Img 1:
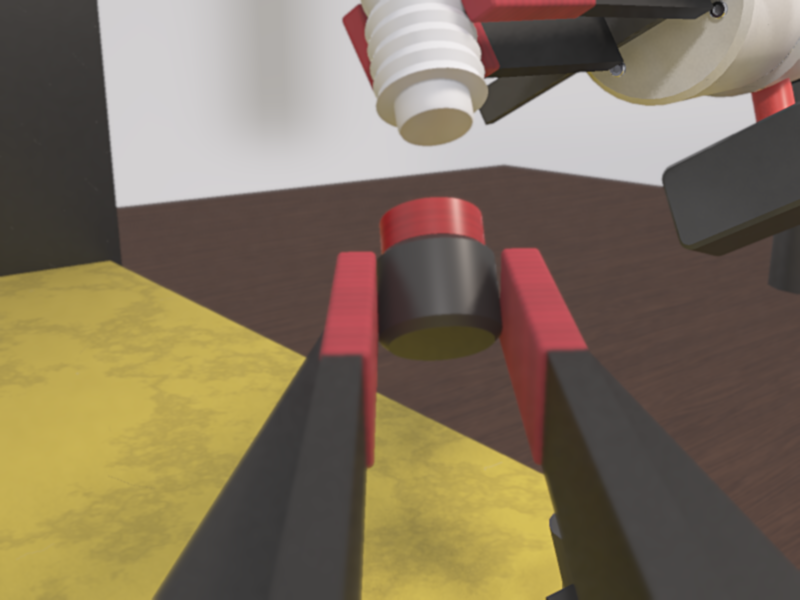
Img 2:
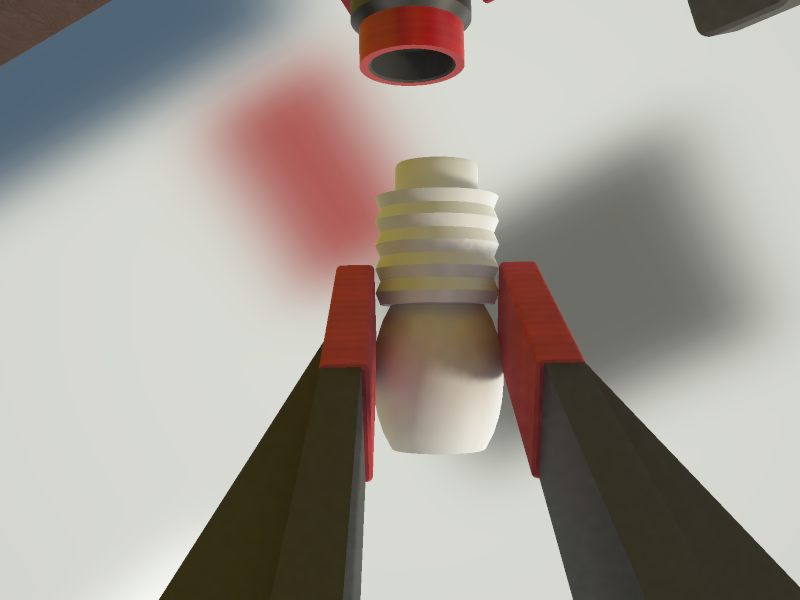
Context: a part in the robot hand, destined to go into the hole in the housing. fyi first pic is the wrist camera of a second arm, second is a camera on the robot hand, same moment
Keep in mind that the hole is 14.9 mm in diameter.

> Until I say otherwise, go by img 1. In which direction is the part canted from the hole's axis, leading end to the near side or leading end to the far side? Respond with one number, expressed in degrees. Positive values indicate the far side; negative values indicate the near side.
+2.6
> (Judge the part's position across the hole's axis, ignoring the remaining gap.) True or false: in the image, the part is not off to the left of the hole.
True
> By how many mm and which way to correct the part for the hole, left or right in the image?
2.8 mm left
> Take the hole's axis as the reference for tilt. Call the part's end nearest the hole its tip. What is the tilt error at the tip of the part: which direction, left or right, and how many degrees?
Right, 3.6°
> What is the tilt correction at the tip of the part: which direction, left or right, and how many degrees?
Left, 3.6°
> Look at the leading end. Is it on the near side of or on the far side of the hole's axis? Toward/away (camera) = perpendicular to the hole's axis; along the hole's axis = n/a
Near side
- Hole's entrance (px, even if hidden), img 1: (430, 221)
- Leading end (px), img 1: (436, 127)
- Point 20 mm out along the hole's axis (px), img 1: (422, 129)
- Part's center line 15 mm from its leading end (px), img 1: (425, 60)
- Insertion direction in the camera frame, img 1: [0.07, 0.93, -0.36]
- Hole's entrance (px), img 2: (412, 66)
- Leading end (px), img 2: (436, 164)
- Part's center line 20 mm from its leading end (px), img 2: (437, 277)
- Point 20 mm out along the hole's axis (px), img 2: (414, 174)
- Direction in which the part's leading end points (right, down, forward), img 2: [-0.01, -1.00, 0.05]
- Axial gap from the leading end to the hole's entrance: 18.2 mm
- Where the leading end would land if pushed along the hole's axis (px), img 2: (433, 66)
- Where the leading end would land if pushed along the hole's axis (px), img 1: (444, 213)
